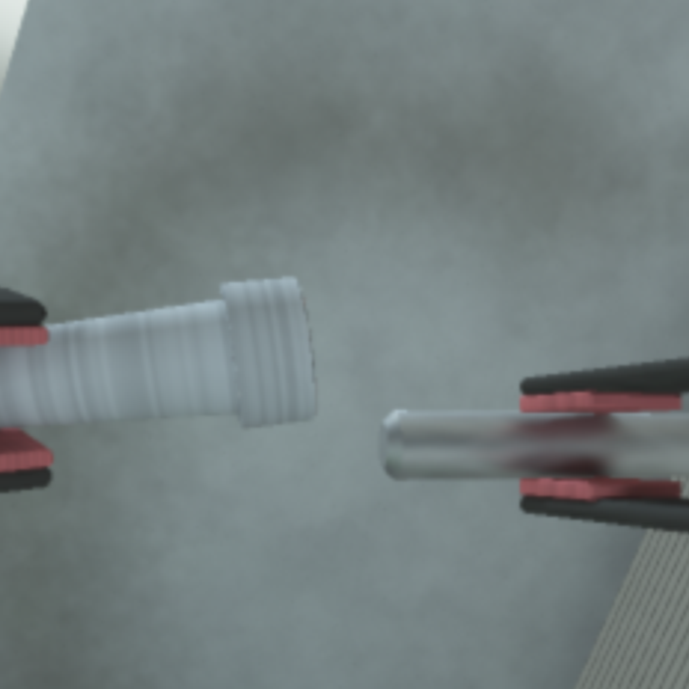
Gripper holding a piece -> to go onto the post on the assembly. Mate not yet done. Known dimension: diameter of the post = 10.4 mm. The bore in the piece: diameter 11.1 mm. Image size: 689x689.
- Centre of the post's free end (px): (382, 445)
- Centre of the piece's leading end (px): (304, 349)
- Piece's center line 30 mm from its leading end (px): (74, 373)
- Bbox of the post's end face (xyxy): [378, 422, 387, 468]
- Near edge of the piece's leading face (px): (312, 346)
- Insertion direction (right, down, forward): [0.95, 0.00, 0.32]
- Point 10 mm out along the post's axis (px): (314, 445)
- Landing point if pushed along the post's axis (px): (387, 352)

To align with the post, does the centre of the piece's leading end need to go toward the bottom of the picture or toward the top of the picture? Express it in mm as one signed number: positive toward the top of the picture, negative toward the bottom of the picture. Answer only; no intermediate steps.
-13.6

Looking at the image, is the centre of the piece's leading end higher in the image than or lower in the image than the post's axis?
Higher

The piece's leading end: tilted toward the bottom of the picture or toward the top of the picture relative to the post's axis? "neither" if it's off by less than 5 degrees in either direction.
Up

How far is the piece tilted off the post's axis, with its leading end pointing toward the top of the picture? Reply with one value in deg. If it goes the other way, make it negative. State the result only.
+8
